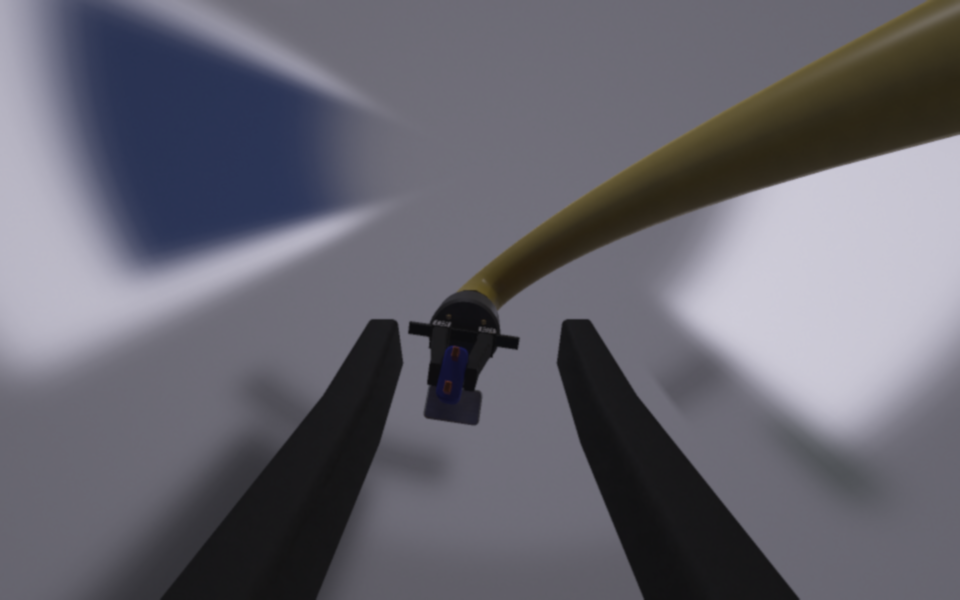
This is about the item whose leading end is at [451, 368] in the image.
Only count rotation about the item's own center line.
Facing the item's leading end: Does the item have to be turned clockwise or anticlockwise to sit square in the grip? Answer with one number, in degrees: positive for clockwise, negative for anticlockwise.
-3
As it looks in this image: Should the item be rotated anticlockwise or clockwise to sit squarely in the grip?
Anticlockwise
